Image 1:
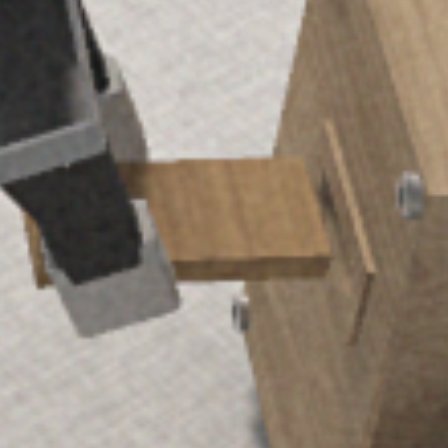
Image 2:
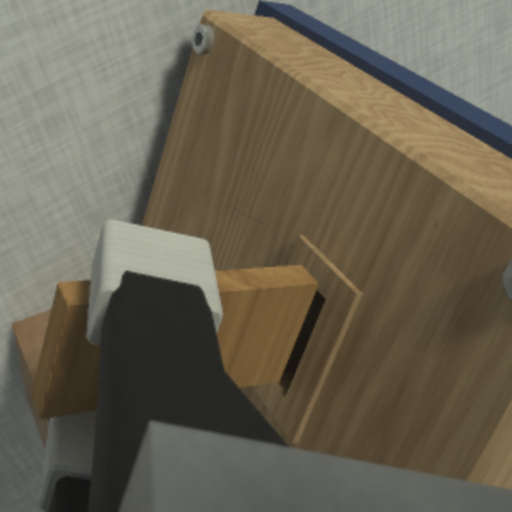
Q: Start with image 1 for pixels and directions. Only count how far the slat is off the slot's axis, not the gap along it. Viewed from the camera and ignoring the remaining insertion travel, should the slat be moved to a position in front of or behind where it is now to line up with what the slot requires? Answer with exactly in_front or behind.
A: in_front
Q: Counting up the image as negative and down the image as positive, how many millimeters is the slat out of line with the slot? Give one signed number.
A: -2.6 mm
